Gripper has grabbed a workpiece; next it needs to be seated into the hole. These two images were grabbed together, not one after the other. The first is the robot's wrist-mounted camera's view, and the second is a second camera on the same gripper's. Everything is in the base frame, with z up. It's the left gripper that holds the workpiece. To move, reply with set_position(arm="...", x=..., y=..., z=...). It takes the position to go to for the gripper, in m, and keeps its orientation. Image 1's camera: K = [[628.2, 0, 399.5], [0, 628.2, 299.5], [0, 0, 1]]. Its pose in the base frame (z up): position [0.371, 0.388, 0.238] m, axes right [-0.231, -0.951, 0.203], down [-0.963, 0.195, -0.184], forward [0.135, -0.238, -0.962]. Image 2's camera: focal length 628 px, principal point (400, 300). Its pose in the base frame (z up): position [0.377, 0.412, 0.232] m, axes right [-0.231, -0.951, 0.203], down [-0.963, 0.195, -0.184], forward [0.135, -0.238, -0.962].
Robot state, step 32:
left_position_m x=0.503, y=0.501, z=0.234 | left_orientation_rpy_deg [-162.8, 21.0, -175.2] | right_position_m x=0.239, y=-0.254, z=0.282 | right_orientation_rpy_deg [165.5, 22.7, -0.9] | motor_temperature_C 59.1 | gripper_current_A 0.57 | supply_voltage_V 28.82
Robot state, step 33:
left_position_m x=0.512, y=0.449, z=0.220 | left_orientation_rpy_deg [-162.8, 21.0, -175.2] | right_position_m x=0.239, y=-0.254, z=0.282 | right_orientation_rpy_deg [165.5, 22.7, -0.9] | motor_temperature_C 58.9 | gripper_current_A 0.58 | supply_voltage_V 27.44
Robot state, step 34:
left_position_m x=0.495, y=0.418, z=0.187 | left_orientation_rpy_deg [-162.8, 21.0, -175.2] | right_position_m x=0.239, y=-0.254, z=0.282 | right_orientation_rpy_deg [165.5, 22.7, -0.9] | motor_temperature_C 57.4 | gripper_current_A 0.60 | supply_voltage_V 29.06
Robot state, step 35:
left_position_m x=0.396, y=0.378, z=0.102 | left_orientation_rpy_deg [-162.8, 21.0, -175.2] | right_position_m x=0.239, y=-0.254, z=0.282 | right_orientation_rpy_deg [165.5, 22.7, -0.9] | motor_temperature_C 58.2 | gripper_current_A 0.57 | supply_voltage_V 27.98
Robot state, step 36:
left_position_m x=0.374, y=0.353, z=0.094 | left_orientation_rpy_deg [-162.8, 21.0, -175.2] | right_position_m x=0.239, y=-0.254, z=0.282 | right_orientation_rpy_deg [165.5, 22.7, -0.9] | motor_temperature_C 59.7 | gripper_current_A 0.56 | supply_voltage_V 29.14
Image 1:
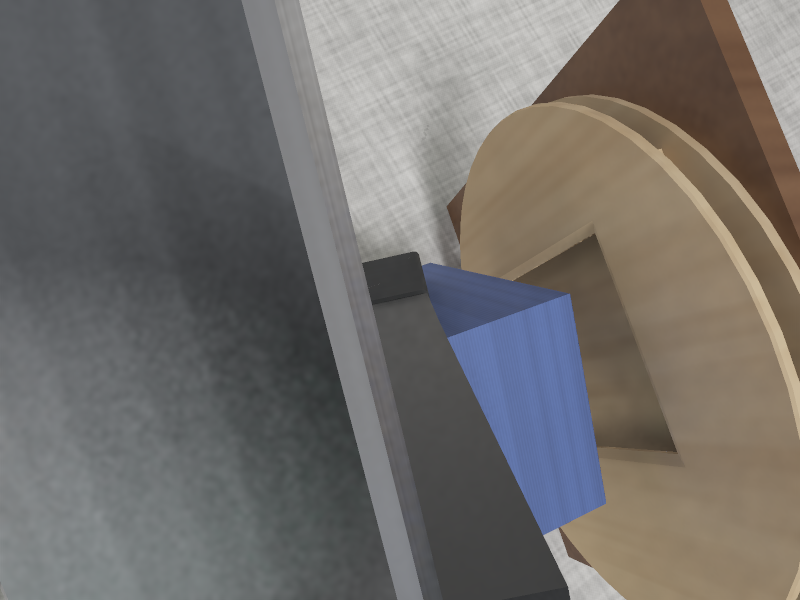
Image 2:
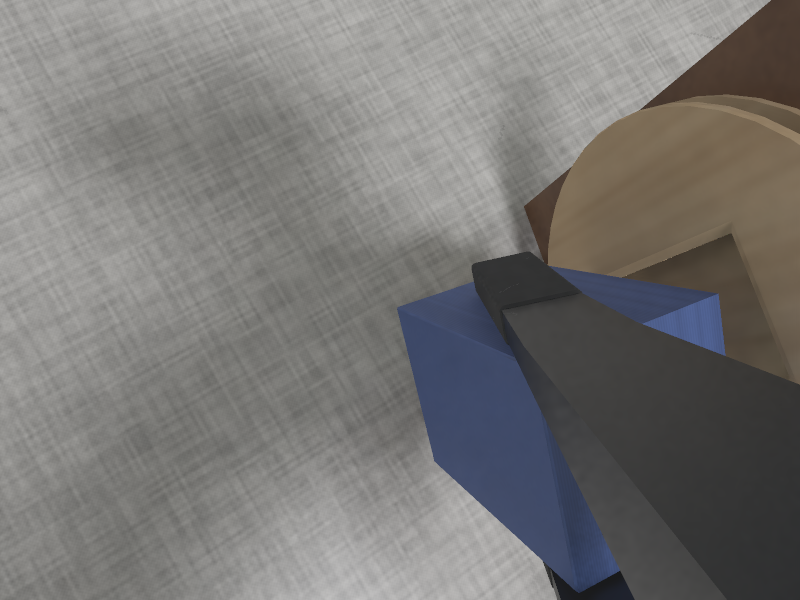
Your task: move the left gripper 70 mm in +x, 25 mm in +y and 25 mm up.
set_position(arm="left", x=0.444, y=0.378, z=0.119)
